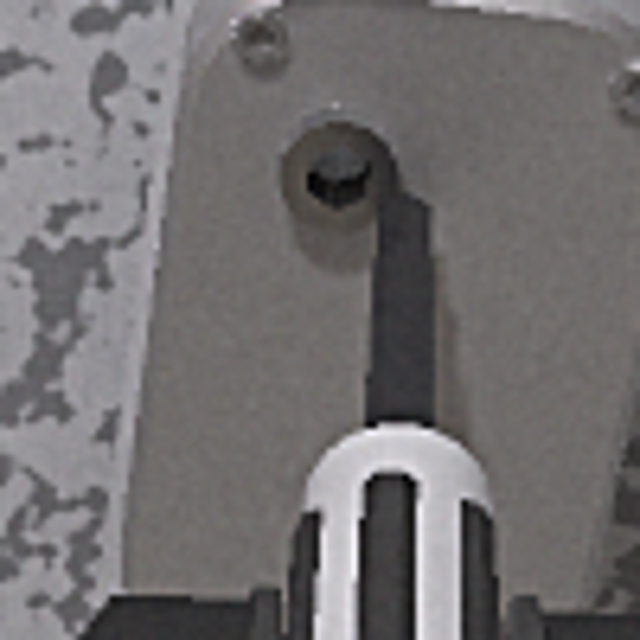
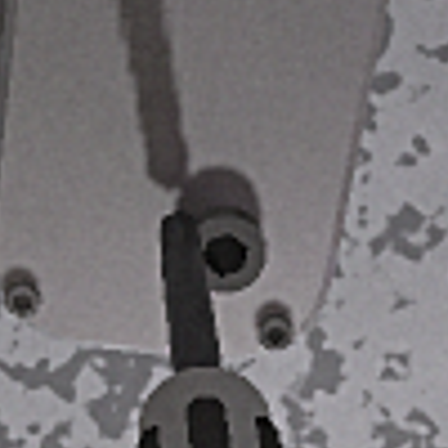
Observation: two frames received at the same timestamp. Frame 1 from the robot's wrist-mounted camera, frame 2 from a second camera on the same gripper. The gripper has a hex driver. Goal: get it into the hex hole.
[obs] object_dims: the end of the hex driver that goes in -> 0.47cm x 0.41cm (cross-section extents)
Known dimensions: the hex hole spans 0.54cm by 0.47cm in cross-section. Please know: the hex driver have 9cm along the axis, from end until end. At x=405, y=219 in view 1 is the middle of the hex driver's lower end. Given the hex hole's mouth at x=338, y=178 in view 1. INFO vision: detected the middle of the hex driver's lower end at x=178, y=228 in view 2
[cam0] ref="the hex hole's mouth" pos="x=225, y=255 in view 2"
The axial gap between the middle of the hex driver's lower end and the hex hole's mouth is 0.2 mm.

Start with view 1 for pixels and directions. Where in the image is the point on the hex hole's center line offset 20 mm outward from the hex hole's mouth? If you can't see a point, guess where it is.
x=341, y=284
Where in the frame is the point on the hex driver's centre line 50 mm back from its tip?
x=397, y=530
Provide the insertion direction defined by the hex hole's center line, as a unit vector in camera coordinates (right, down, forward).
[0.04, -0.49, 0.87]
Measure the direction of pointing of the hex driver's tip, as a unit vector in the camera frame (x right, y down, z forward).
[0.08, -0.48, 0.87]
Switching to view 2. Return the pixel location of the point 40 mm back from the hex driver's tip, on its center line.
x=200, y=389
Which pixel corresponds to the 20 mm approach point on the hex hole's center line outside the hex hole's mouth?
x=230, y=329
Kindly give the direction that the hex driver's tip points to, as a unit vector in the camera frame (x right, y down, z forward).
[-0.01, -0.48, 0.88]
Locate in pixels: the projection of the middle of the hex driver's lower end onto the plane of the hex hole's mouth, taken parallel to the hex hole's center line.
x=178, y=228
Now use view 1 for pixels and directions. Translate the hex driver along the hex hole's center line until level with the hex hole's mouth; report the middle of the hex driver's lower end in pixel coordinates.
x=405, y=217
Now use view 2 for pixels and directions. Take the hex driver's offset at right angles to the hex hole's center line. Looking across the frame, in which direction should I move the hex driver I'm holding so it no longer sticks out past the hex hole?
To the right.
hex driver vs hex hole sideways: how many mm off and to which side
5 mm, left
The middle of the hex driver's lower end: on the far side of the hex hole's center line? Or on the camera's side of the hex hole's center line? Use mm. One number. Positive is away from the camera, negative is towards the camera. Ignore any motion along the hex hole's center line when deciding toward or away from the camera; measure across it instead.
-4
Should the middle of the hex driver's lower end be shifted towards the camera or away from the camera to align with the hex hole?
away
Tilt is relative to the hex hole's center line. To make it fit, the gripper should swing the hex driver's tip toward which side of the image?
Right
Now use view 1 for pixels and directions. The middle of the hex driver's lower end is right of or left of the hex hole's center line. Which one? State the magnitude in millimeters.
right, 5 mm
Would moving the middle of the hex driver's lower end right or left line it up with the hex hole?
left
